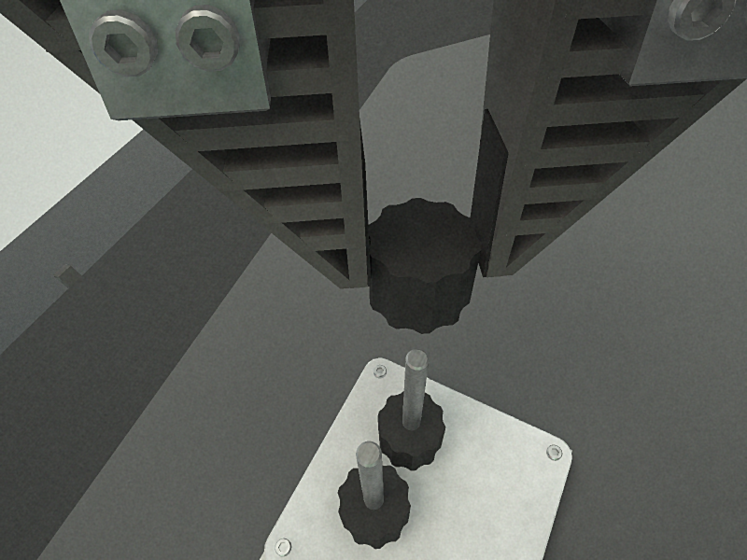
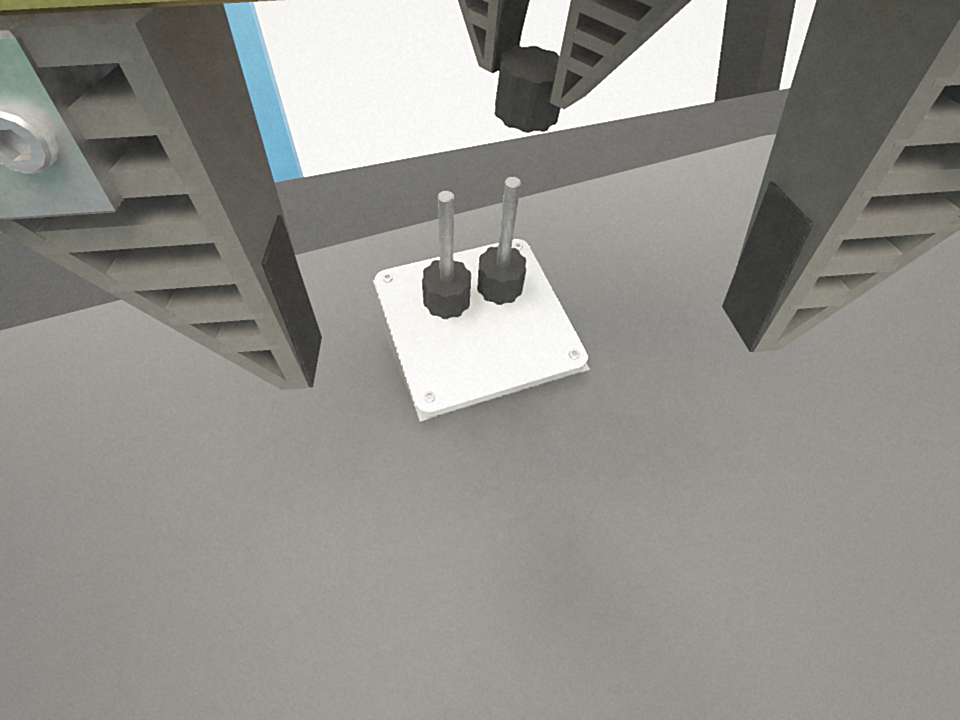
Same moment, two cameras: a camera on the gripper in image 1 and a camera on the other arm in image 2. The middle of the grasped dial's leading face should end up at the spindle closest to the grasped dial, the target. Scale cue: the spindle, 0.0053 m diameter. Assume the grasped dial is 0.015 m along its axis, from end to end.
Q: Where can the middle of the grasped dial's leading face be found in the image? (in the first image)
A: (418, 290)
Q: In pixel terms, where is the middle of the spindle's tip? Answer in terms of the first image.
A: (417, 358)
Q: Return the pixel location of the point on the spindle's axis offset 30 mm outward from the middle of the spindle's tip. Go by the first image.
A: (424, 283)
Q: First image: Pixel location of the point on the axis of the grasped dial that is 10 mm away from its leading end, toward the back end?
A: (421, 256)
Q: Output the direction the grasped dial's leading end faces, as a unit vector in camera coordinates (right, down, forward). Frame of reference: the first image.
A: [0.01, 0.64, 0.77]
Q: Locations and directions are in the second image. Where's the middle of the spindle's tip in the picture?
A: (513, 181)
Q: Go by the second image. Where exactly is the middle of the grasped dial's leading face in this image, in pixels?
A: (525, 113)
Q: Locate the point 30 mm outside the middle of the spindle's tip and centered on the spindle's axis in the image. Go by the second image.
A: (523, 97)
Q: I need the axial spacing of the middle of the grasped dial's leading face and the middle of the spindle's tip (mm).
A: 23.3 mm
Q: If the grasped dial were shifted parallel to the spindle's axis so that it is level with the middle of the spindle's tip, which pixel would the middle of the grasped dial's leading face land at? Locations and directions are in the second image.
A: (517, 176)
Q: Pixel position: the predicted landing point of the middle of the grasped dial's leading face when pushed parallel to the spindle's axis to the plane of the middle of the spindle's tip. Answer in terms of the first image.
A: (414, 346)
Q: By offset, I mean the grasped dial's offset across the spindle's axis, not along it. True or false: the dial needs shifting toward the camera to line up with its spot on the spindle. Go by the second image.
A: True
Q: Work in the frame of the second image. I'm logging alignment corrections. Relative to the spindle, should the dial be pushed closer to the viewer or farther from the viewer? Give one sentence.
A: It should be pushed closer to the viewer.
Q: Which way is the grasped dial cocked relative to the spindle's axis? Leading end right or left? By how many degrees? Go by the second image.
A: left, 3°
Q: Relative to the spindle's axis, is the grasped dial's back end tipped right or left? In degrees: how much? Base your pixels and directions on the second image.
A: right, 3°
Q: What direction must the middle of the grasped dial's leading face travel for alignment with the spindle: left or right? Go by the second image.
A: left
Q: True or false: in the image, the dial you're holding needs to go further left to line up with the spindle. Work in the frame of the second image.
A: True
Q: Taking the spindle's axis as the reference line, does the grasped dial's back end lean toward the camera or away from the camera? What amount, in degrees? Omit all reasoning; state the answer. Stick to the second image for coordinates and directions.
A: away, 3°
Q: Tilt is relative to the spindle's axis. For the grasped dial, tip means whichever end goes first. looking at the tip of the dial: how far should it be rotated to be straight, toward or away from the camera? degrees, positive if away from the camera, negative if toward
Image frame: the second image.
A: +3°
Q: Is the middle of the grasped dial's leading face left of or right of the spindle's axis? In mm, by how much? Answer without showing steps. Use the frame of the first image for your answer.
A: left, 0.9 mm
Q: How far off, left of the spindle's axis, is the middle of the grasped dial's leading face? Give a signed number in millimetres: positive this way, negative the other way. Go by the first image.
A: 0.9
